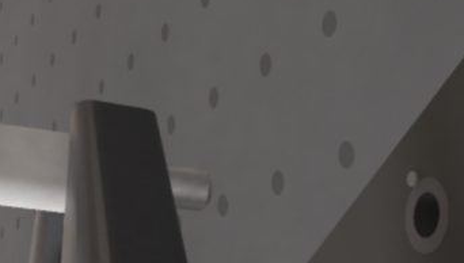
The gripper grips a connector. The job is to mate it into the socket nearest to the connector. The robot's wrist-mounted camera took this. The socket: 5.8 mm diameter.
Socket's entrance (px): [426, 215]
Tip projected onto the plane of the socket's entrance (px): [381, 216]
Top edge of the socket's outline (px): [428, 192]
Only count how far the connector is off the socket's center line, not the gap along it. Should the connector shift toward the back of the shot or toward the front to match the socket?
Toward the front
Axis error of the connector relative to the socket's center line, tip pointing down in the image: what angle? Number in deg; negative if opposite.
-1.1
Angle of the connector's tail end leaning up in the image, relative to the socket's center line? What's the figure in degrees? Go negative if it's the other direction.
-1.1
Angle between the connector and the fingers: 89.6°
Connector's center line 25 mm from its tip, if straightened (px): [21, 163]
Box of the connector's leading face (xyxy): [202, 176, 212, 205]
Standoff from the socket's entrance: 25.6 mm
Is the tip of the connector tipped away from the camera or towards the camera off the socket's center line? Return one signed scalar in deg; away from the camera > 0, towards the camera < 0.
-1.1
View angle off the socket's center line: 57.4°
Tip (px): [207, 190]
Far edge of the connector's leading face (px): [202, 190]
